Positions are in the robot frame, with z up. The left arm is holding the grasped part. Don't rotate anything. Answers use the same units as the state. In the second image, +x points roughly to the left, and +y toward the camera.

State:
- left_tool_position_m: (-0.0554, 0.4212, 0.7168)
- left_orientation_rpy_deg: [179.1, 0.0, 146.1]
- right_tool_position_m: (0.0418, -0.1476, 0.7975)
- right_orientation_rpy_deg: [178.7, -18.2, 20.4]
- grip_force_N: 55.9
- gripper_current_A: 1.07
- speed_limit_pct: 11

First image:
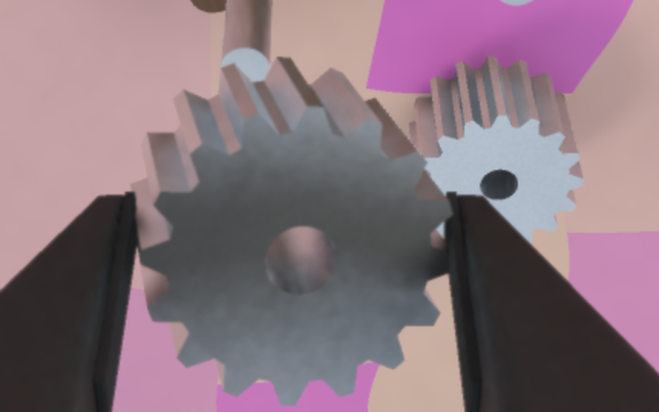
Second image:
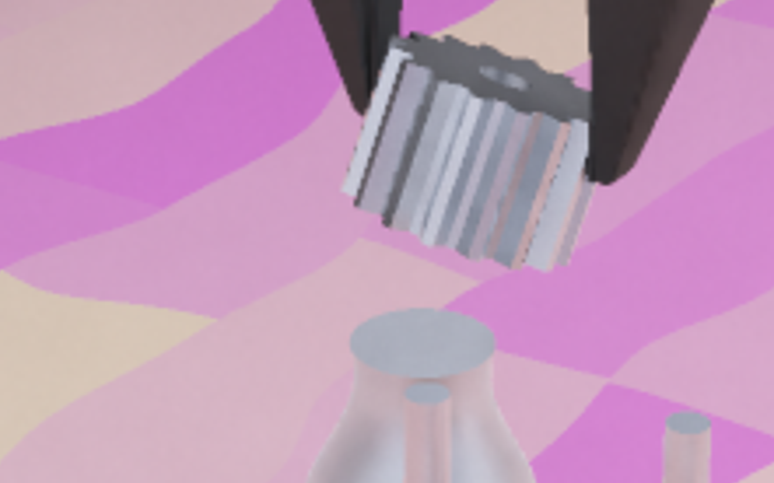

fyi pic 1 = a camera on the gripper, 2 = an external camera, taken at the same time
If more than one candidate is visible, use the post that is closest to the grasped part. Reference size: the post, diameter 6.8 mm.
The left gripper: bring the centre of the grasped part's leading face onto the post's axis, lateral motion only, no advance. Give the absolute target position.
(-0.0516, 0.4192, 0.7168)
